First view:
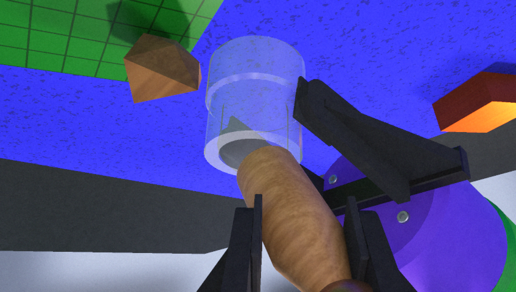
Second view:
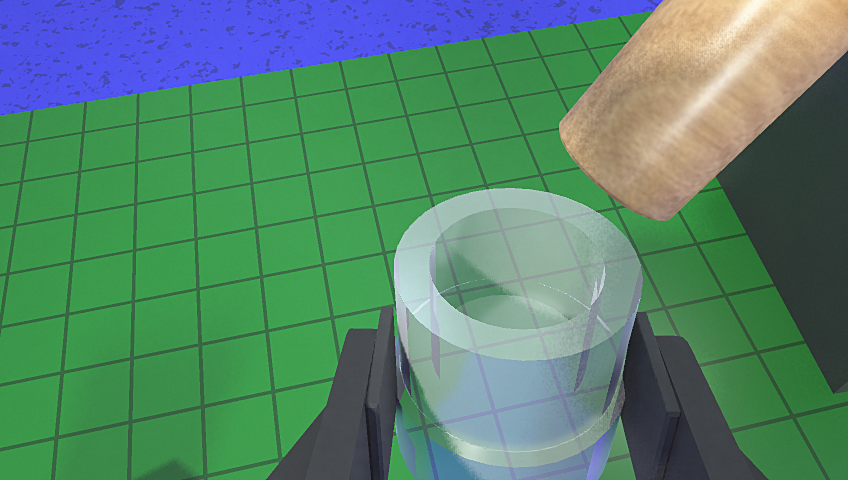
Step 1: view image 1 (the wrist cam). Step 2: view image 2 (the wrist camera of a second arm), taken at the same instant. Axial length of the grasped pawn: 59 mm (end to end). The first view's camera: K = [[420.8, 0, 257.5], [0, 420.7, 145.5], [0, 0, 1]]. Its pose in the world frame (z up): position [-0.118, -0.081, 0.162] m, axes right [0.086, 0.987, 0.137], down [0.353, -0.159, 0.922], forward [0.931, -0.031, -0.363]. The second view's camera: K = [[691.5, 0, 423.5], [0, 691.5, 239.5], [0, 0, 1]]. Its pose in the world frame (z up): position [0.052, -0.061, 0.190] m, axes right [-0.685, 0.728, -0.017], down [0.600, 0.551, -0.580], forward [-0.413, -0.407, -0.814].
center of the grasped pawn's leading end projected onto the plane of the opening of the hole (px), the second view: (600, 238)
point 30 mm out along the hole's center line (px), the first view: (249, 248)
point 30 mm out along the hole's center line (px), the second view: (535, 47)
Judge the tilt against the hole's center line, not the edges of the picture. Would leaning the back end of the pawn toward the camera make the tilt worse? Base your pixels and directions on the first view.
Yes
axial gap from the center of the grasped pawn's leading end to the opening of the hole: 11.2 mm
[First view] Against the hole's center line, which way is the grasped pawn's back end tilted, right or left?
right
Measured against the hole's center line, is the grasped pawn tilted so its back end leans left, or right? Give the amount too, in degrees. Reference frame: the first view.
right, 18°
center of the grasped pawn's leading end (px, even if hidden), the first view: (266, 171)
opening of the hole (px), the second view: (516, 262)
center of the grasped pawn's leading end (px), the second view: (613, 170)
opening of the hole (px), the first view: (253, 156)
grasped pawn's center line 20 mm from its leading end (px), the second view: (738, 37)
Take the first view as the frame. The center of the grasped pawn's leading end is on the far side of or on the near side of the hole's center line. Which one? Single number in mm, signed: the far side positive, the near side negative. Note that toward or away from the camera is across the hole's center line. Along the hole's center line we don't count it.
-11.9
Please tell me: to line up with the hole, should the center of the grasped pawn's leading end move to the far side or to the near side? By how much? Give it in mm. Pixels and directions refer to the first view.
far side, 11.9 mm
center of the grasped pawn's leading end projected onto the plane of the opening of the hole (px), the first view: (267, 138)
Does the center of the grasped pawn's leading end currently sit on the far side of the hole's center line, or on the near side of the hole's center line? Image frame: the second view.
far side
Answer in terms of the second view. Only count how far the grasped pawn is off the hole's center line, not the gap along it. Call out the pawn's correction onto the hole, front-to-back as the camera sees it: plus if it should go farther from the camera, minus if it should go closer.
-7.1 mm
